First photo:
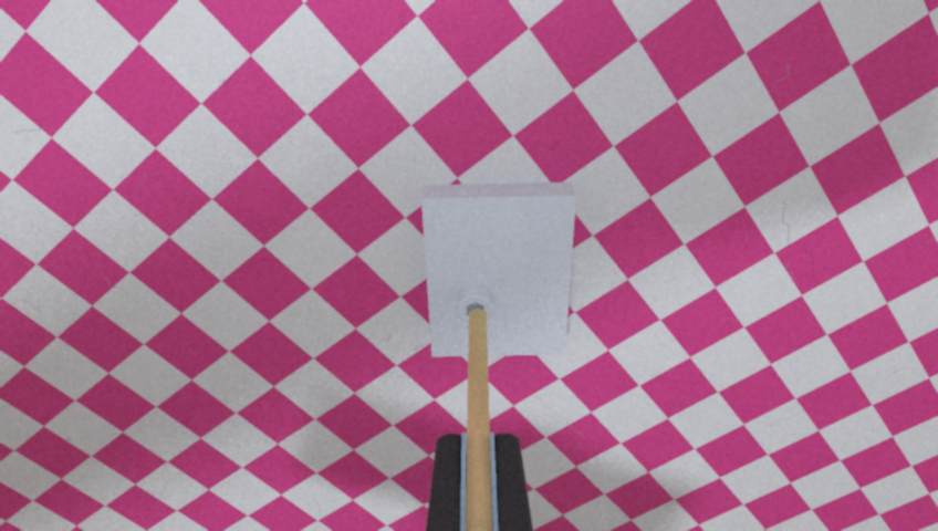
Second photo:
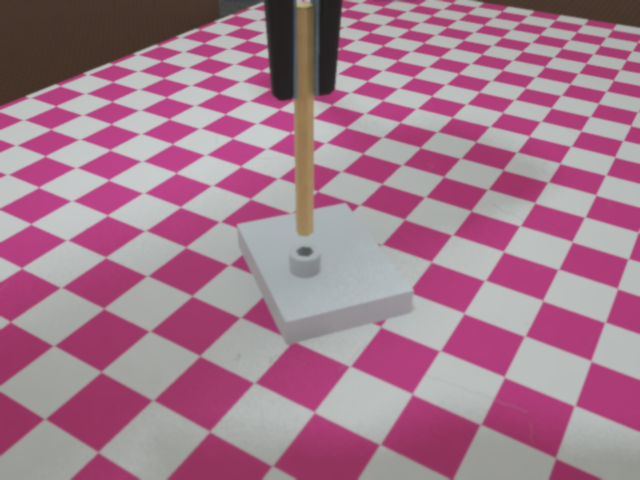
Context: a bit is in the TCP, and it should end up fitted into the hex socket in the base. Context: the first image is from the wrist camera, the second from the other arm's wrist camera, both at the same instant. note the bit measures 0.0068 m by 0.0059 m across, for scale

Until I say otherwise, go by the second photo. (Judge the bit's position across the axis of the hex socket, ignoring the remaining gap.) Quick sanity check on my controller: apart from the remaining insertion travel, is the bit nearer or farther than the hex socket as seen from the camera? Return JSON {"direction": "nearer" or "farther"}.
{"direction": "farther"}
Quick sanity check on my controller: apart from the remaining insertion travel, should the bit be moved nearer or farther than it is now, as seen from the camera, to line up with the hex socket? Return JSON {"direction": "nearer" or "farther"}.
{"direction": "nearer"}
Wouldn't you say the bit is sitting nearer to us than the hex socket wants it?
No
